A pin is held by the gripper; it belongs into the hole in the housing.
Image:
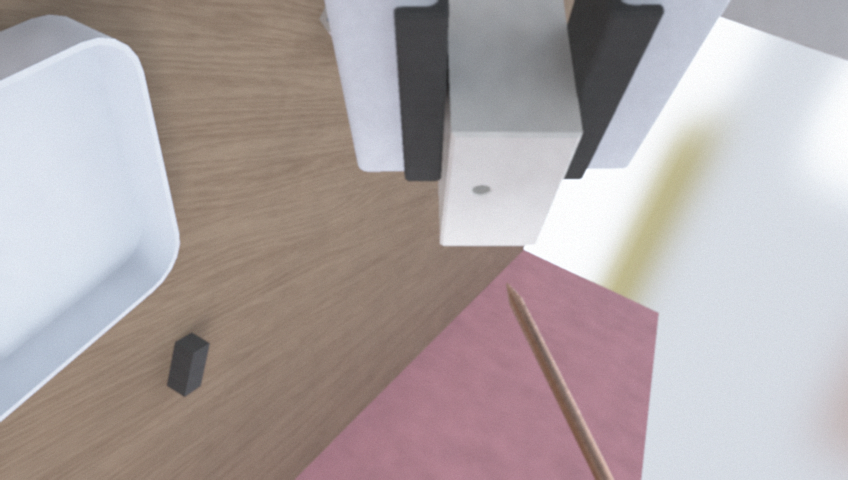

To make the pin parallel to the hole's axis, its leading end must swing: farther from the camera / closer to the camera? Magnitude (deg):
closer, 7°
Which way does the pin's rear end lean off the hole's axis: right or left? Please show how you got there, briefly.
Leading end at (506,283)
20 mm back along its center line: (568,407)
If it were straight, that would be at (516,422)
The difference has a component of 51.8 px right
At about 7.71 px/mm, that's 51.8 / 7.71 = 6.7 mm
Its rear end leans asin(6.7 / 20) = 20° that way, so its leading end points left
Answer: right
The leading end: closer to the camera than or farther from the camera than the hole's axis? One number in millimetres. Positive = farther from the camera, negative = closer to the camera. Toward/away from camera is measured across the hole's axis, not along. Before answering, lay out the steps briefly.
Leading end at (506,283), hole at (481,190)
Gap along the axis ≈ 14.7 mm
Pushed straight in, it lands at (500,196)
Its miss has a component of 7.2 px farther from the camera
Scale that way ≈ 3.22 px/mm
Offset = 7.2 / 3.22 = 2.2 mm
Answer: 2.2
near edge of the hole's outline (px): (480,186)
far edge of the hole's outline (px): (481,195)
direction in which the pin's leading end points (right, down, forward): [-0.33, -0.76, 0.55]
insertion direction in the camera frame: [-0.01, -0.90, 0.44]
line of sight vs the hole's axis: 60°
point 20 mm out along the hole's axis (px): (488,313)
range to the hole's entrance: 9.9 cm
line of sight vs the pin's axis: 63°
